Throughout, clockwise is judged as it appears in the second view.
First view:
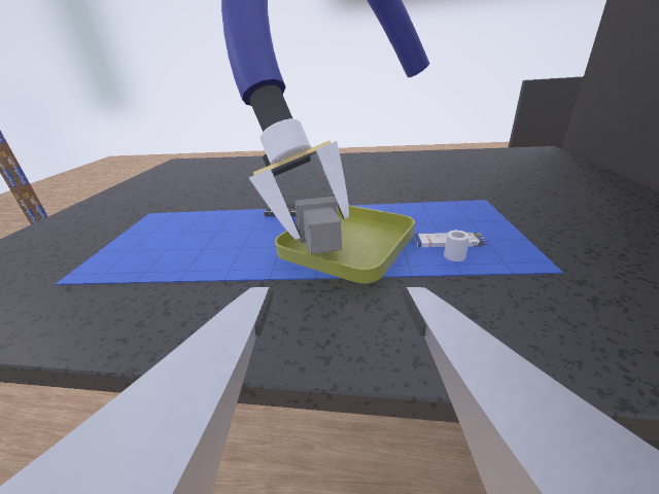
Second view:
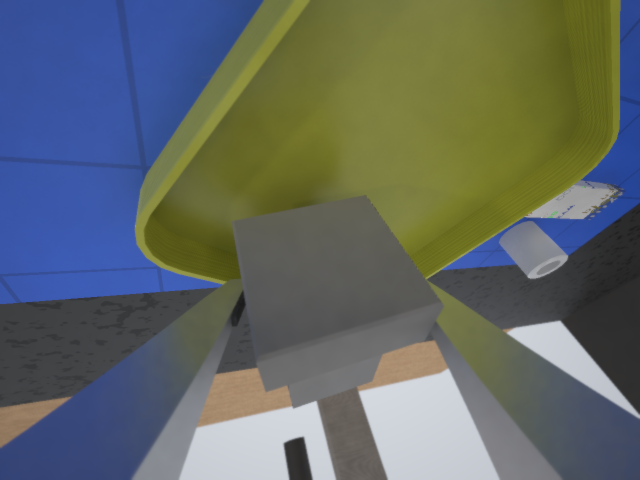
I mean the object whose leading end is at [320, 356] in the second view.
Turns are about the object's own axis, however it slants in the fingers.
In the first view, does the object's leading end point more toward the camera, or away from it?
toward
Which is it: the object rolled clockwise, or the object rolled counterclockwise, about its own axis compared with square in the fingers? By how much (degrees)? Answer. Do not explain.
counterclockwise, 18°
